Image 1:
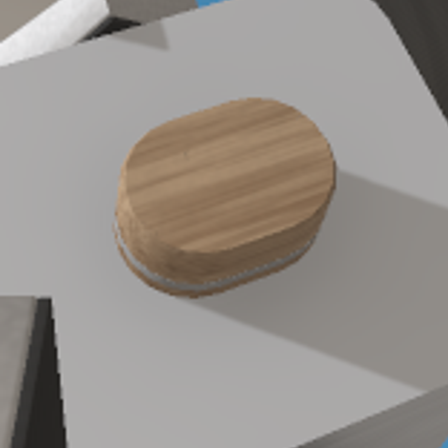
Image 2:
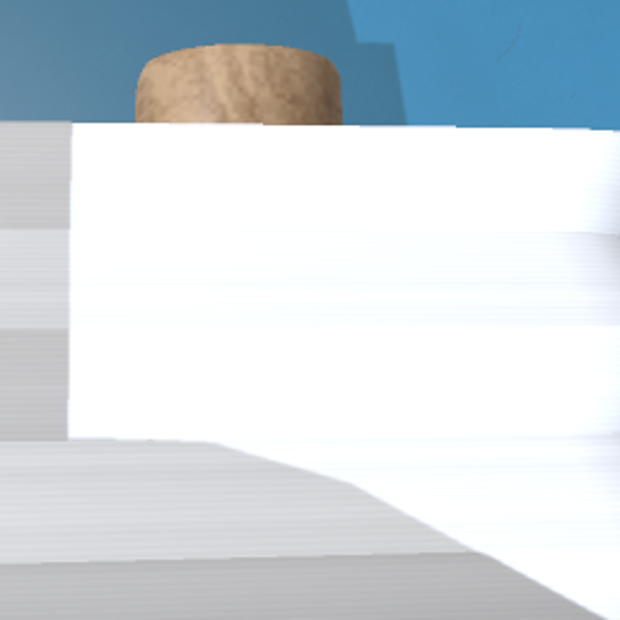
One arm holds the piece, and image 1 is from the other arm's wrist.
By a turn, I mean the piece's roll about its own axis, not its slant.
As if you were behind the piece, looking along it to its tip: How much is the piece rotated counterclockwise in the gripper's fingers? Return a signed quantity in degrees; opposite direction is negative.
-6
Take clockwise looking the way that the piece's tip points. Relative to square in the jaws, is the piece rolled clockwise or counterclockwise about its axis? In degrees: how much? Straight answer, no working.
6° clockwise
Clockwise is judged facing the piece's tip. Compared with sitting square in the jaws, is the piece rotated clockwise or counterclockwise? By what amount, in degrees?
6° counterclockwise
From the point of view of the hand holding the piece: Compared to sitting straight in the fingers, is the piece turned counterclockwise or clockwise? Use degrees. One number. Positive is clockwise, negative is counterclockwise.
6
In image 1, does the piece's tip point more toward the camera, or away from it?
Toward
